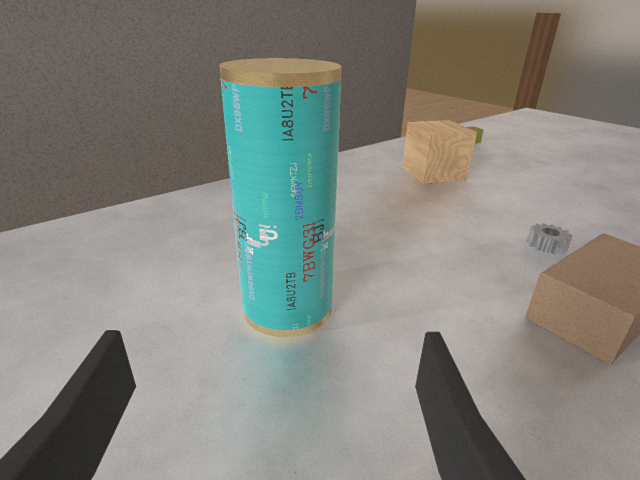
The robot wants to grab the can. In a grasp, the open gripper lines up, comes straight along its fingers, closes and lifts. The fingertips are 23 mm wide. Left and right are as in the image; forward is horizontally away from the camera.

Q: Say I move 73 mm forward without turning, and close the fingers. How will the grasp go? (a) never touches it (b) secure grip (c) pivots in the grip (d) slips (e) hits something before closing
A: a
